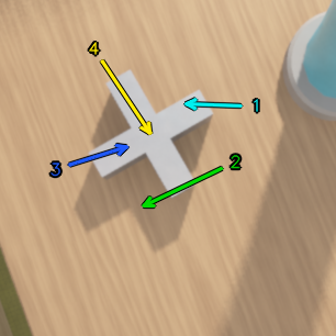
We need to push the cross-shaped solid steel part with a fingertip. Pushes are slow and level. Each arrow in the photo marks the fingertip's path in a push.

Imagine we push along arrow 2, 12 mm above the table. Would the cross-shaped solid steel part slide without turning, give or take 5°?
No
